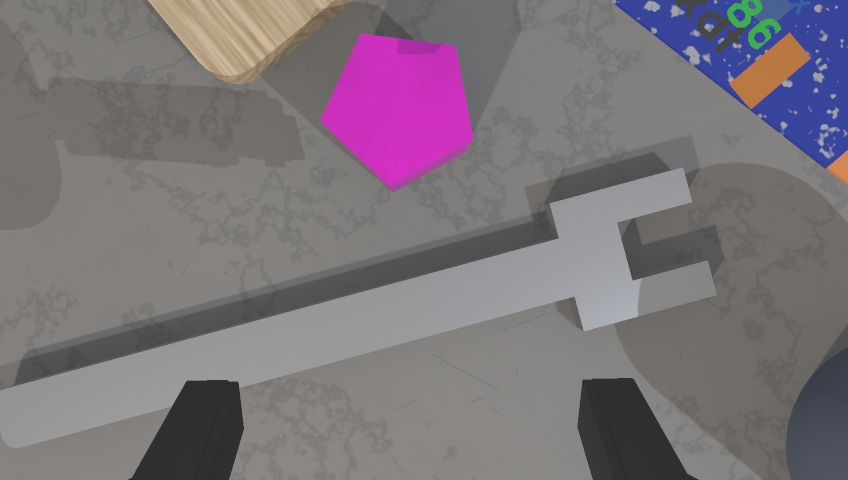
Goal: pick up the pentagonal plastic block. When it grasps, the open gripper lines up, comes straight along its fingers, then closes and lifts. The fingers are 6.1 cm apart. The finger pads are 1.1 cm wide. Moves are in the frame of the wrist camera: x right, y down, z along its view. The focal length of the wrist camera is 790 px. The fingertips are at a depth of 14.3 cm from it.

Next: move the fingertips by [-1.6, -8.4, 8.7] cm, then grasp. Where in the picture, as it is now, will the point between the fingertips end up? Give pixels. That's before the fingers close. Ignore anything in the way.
[360, 51]

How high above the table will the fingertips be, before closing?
2.6 cm

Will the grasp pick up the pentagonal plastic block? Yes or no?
Yes

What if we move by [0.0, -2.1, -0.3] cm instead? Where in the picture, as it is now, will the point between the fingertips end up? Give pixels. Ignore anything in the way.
[410, 291]

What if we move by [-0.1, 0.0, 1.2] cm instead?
[408, 391]

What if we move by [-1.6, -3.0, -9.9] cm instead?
[102, 241]

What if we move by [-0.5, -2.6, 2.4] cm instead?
[391, 258]
